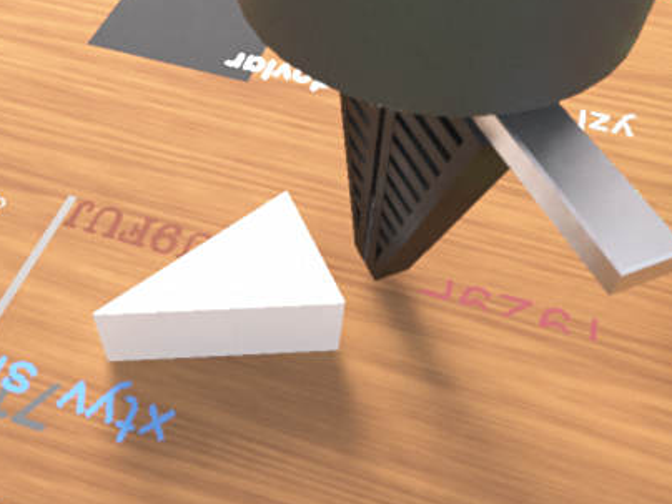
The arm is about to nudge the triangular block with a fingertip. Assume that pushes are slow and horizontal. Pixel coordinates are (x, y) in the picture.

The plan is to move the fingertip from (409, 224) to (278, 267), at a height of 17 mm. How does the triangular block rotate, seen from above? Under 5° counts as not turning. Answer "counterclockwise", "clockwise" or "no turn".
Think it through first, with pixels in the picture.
In the picture, it goes mostly left.
The center of mass is at (244, 292). Projected to the push's height, it's at (244, 277).
The push's line passes through the center of mass.
Pushing left, through the center of mass, slides it with almost no turn.
Answer: no turn
